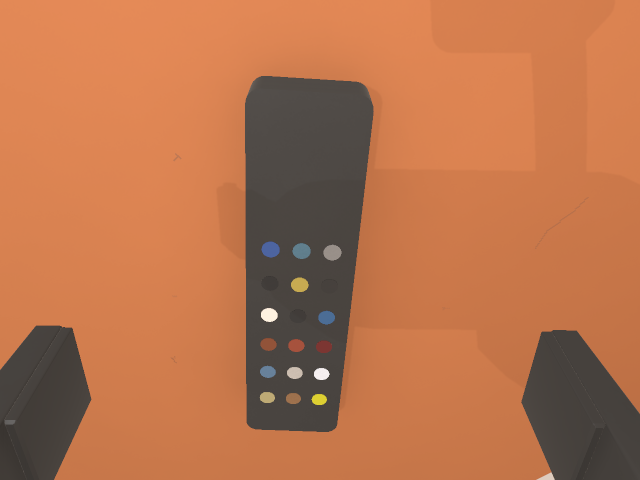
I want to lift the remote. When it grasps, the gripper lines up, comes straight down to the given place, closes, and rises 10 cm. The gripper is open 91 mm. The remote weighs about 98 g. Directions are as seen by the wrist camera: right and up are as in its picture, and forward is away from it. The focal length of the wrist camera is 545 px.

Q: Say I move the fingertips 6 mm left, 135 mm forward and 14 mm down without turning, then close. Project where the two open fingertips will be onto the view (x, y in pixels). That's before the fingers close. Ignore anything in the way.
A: (199, 326) and (400, 328)

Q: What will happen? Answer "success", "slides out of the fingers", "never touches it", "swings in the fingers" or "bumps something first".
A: success

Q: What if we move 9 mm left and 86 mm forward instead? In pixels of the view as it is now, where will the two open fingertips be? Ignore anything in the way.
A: (163, 309) and (414, 311)

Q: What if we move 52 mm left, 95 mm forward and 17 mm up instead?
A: (54, 260) and (297, 263)
